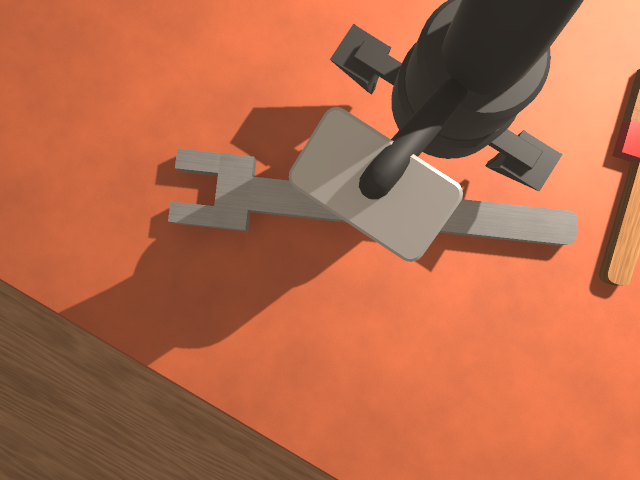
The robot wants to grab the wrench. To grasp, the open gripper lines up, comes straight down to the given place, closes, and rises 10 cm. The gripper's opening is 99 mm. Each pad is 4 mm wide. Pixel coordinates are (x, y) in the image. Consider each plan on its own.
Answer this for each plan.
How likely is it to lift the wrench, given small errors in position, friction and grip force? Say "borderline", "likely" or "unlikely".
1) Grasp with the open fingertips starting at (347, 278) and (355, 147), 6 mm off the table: likely
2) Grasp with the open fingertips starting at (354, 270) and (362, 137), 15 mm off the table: borderline
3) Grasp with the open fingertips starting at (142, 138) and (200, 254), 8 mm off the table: unlikely
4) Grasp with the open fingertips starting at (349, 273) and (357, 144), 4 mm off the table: likely
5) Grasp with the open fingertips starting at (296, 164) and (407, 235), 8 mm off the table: unlikely
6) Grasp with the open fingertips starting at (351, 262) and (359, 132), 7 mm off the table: likely
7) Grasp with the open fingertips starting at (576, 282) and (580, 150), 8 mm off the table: unlikely
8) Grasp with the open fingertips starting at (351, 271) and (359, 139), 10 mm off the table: likely
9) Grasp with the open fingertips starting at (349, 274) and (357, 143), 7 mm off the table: likely
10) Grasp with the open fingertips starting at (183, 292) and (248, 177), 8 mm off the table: unlikely
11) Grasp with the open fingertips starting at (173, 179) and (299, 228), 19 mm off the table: unlikely
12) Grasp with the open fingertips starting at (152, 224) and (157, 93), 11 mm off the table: unlikely
